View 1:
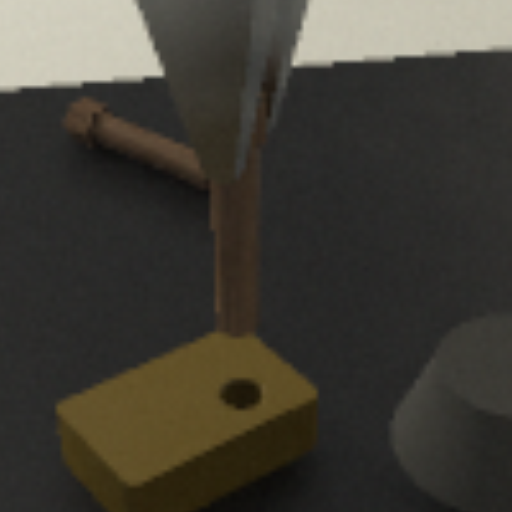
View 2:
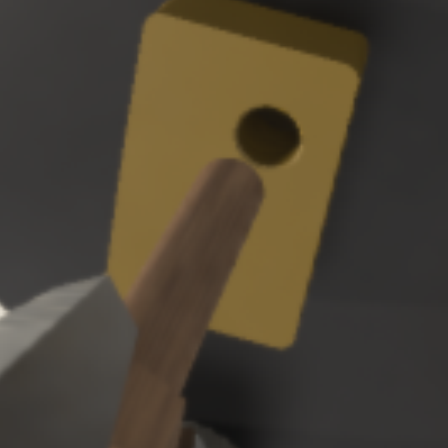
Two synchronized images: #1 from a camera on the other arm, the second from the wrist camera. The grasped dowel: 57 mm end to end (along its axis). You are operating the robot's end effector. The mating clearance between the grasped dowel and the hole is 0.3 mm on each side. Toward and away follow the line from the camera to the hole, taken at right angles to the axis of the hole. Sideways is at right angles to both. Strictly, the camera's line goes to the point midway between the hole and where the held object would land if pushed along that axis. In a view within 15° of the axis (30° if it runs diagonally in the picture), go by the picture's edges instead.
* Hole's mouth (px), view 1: (242, 393)
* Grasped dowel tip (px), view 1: (237, 324)
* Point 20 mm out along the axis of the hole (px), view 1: (241, 324)
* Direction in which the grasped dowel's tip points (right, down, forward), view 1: [0.04, 0.77, 0.64]
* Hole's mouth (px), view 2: (268, 138)
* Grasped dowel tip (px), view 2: (230, 189)
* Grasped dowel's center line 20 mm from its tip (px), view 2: (191, 264)
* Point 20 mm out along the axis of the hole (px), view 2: (239, 196)
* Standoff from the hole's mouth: 19.0 mm
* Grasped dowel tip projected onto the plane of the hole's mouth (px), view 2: (259, 134)
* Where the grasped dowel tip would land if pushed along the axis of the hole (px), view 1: (238, 389)

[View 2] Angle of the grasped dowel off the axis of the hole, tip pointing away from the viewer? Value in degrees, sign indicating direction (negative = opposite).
0

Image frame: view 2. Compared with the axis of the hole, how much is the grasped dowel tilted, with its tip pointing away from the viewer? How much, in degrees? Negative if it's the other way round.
0
